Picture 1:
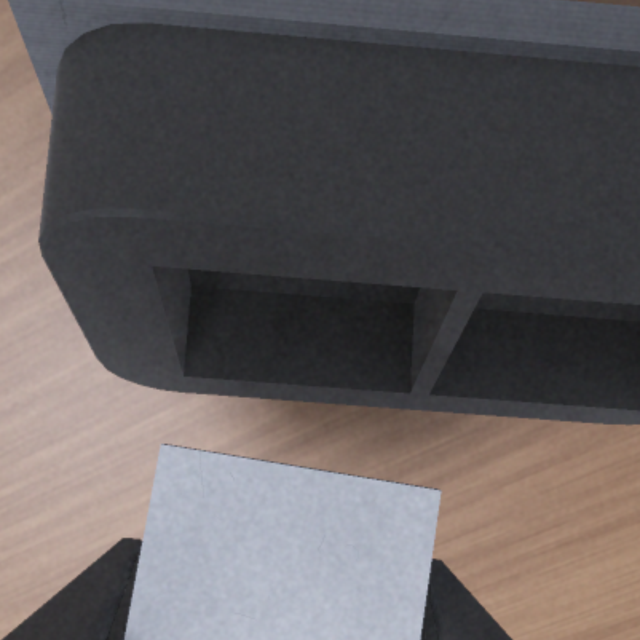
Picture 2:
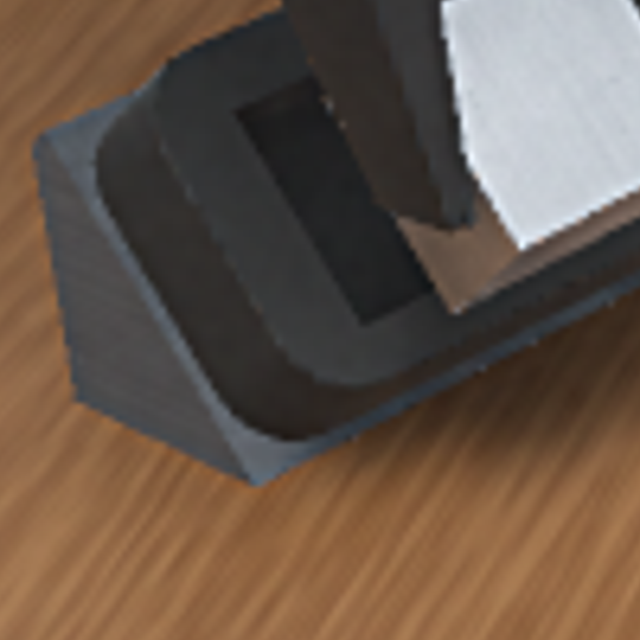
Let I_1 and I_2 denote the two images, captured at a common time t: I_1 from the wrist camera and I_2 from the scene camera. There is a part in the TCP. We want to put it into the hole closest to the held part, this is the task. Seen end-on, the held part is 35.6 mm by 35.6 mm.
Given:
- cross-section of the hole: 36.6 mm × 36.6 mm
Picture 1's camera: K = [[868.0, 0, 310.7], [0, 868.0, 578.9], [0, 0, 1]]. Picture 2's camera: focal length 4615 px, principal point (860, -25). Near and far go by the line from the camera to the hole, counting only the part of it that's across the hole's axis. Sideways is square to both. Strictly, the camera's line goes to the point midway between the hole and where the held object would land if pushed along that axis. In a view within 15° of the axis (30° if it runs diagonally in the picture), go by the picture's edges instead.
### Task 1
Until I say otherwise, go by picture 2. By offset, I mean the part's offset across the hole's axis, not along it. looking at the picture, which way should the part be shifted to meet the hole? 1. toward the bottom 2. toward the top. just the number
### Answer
2
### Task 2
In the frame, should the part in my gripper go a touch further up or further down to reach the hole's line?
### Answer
up
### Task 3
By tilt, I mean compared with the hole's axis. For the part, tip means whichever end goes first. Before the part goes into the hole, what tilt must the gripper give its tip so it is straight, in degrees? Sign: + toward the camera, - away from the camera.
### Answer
+5°
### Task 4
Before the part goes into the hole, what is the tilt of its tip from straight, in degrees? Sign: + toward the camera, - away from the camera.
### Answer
-5°
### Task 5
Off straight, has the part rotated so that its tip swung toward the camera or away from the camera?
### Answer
Away from the camera
